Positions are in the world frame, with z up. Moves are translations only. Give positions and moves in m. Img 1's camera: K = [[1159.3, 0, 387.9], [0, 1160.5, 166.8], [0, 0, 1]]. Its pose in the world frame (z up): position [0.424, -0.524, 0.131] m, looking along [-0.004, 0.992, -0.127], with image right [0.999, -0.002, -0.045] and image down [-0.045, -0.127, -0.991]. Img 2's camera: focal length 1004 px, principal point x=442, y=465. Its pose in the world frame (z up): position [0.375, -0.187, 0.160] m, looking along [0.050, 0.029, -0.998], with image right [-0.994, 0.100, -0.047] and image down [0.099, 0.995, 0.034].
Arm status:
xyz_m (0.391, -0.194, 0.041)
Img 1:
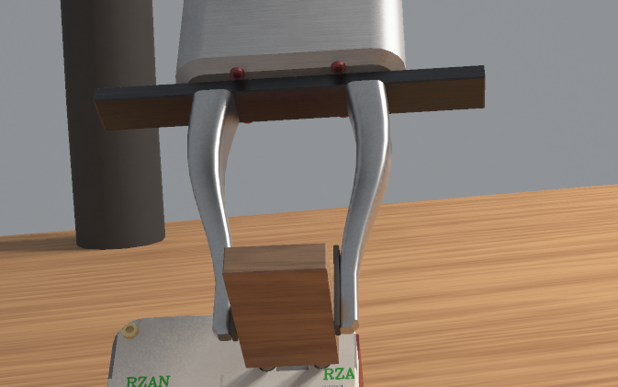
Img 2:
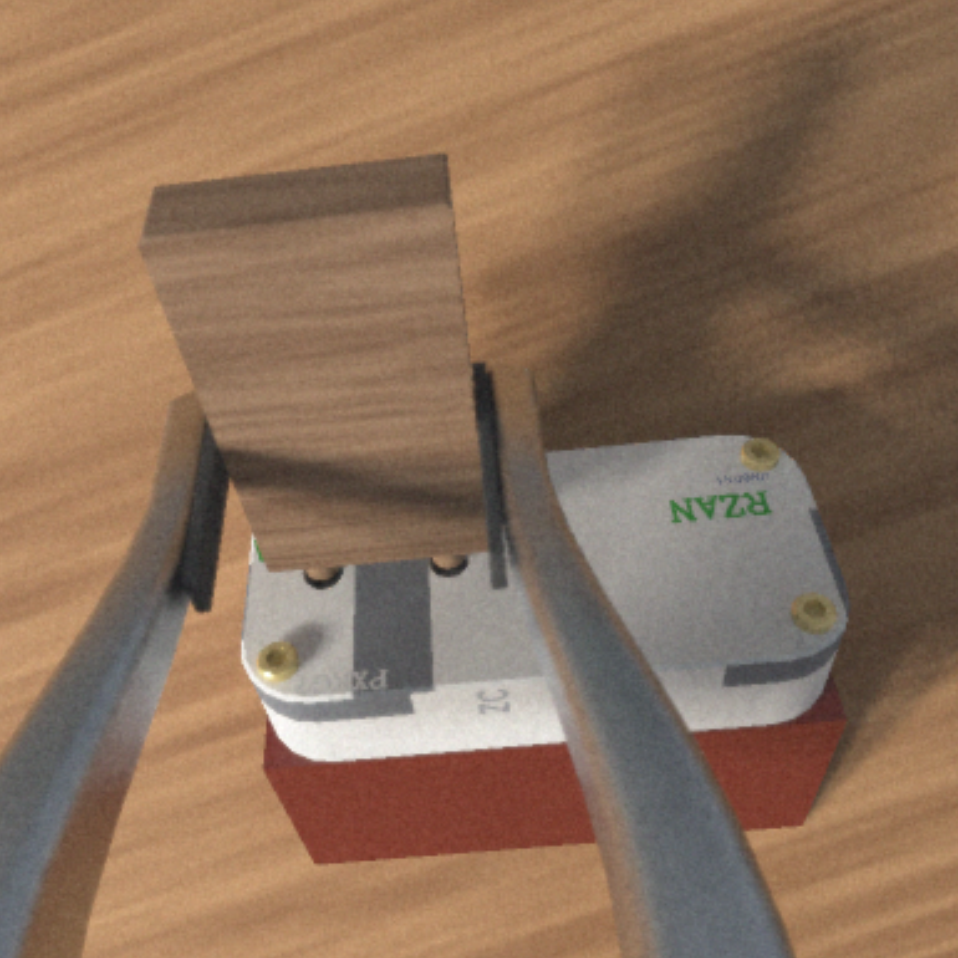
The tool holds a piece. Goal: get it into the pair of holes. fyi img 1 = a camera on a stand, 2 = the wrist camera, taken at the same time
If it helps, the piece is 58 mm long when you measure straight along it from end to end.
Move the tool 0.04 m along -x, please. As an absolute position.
(0.351, -0.194, 0.041)
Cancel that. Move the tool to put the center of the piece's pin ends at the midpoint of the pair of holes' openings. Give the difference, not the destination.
(0.000, 0.000, 0.000)
